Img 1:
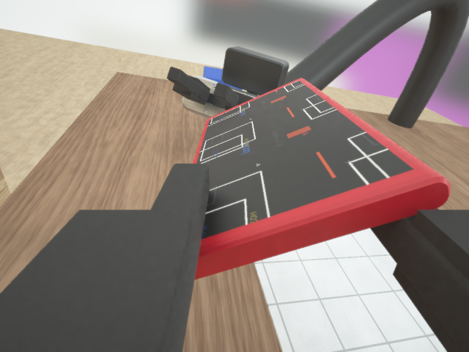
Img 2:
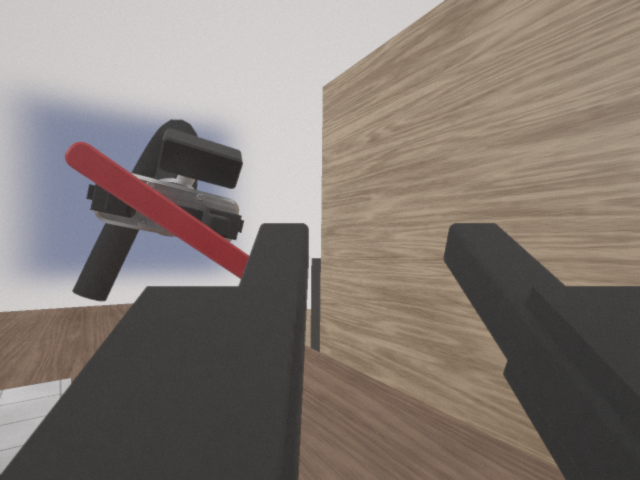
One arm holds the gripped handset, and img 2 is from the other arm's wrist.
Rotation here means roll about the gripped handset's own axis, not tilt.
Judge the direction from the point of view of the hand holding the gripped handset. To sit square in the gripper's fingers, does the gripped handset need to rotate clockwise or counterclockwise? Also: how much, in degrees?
23 degrees clockwise
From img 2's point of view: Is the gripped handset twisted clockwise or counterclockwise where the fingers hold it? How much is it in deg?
23 degrees clockwise
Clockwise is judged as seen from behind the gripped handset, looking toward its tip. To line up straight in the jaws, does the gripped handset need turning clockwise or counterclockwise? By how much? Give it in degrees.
23 degrees clockwise
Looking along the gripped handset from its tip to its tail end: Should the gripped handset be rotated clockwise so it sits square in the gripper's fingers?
No
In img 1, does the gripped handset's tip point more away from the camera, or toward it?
Away
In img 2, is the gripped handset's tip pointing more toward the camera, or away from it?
Toward
